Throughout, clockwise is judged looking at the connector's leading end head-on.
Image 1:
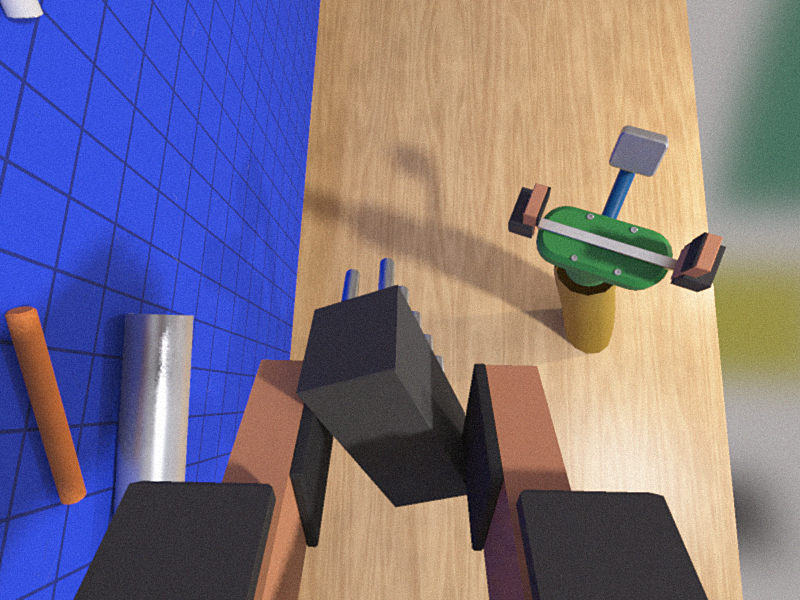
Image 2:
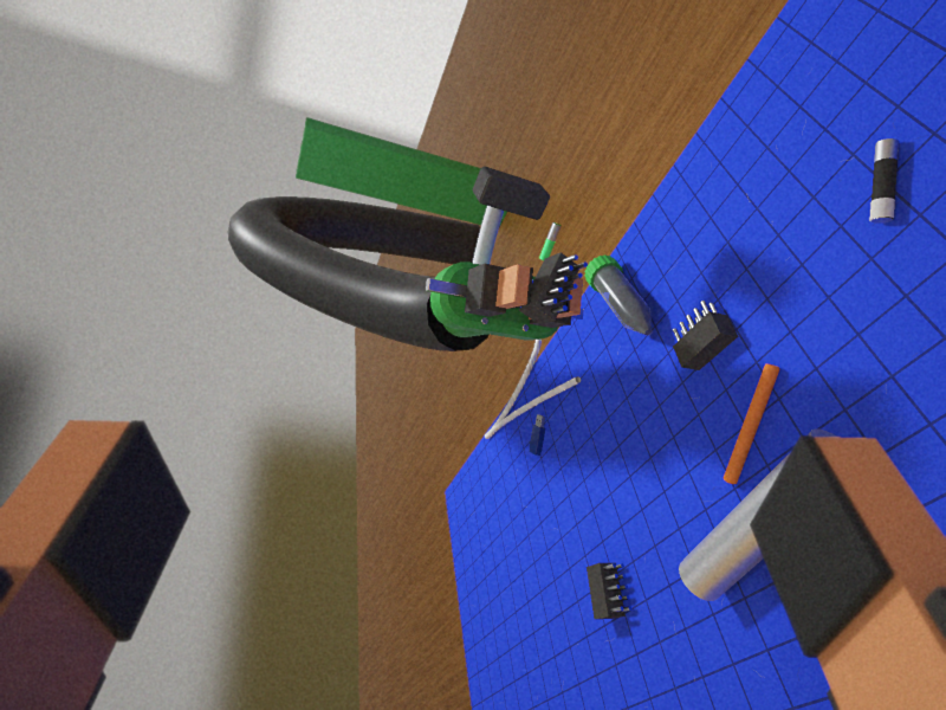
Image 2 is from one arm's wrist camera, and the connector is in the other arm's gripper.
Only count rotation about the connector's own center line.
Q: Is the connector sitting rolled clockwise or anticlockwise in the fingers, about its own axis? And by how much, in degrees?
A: clockwise, 23°
